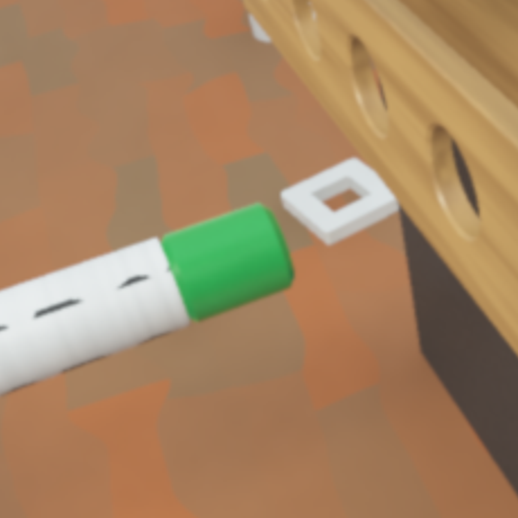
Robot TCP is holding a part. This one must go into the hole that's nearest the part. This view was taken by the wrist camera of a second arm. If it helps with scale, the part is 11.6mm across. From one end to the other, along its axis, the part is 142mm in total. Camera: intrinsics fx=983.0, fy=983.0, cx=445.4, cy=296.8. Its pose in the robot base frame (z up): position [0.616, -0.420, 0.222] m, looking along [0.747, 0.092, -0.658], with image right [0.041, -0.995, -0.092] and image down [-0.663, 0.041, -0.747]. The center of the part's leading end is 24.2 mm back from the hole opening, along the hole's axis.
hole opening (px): [452, 182]
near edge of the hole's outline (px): [470, 176]
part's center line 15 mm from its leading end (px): [167, 284]
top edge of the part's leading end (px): [267, 208]
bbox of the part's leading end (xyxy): [267, 208, 295, 278]
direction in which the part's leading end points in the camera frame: [0.90, -0.35, 0.27]
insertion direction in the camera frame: [0.90, -0.35, 0.27]
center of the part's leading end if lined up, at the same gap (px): [281, 242]
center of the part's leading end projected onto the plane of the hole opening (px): [450, 184]
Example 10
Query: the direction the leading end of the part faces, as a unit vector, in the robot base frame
[0.47, -0.88, 0.01]
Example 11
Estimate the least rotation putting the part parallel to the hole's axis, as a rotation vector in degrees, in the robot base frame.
[0, 0, 0]
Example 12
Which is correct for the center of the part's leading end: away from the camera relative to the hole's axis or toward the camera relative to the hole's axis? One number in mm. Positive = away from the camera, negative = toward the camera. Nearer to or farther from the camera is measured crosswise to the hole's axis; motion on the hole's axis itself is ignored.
0.8
